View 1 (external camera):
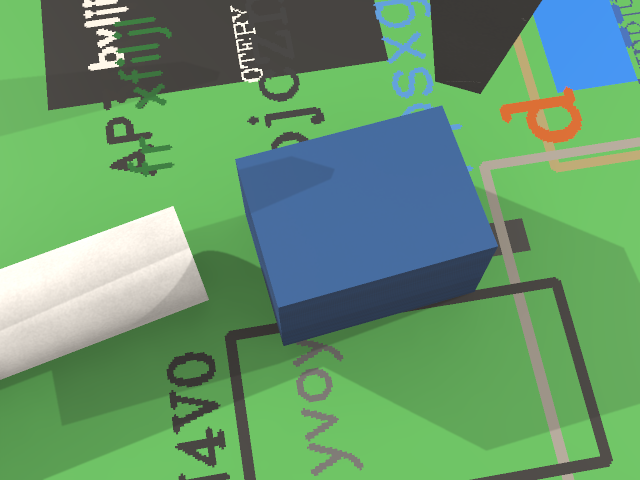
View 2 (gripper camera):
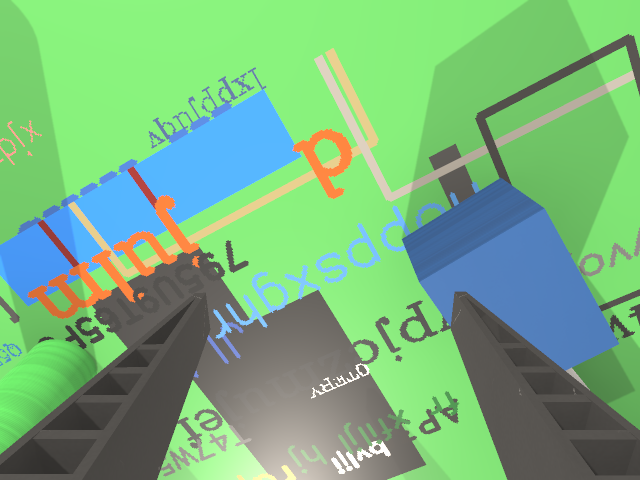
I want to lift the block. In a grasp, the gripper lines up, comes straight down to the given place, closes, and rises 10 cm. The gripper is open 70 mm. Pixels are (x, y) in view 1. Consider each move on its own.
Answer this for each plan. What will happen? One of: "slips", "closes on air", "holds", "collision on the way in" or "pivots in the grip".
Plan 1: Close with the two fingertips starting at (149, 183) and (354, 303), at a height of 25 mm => collision on the way in
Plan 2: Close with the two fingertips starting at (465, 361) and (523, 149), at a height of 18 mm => slips
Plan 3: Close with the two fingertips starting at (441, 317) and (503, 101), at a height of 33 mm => slips
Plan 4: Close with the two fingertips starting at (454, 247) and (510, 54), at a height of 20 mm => collision on the way in
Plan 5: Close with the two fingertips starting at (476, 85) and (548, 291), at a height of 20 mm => closes on air
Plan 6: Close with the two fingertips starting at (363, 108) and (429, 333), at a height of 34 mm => holds
